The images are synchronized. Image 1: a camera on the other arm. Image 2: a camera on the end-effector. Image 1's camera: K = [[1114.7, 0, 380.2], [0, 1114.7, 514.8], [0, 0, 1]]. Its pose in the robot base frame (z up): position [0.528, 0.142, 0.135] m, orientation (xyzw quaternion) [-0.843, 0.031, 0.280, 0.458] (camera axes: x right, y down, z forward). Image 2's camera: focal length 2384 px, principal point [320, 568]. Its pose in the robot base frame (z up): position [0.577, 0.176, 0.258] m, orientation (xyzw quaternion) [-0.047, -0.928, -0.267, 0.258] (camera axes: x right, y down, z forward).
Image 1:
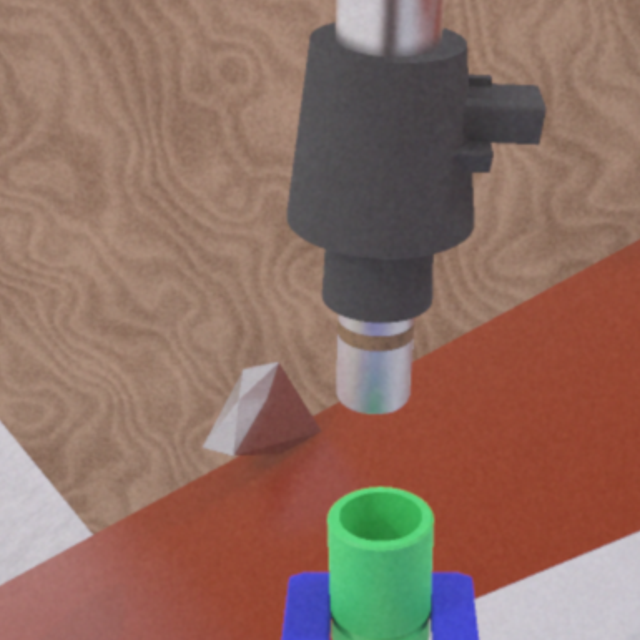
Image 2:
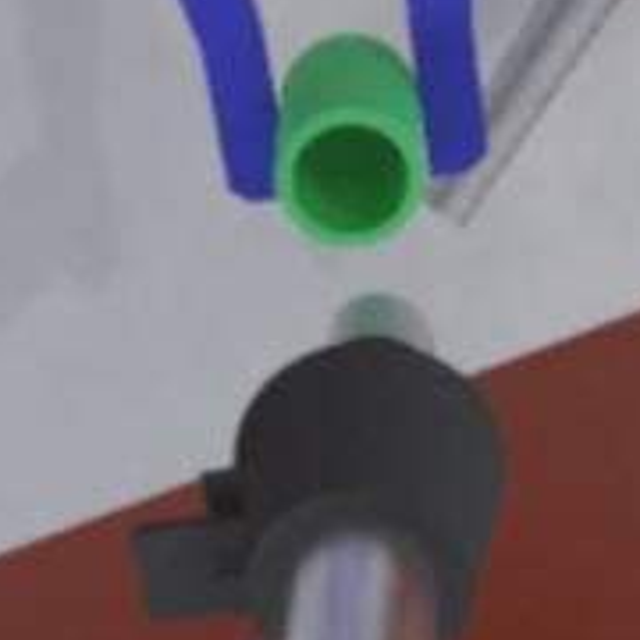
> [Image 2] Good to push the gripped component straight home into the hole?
No. Tilt the gripped component's back end 3° right, pivoting on its tip. Shift the gripped component 2.6 mm left and 11.6 mm towards the camera. Then slide it straight in.
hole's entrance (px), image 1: [380, 516]
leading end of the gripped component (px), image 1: [372, 395]
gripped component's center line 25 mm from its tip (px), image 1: [380, 231]
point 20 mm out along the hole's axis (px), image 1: [380, 393]
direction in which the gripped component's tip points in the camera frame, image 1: [-0.04, 0.79, 0.62]
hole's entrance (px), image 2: [350, 179]
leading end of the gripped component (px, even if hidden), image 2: [379, 340]
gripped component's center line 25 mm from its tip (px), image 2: [370, 456]
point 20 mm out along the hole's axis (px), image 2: [350, 261]
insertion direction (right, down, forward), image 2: [0.01, -0.52, 0.85]
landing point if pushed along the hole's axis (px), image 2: [378, 285]
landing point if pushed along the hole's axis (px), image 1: [373, 469]
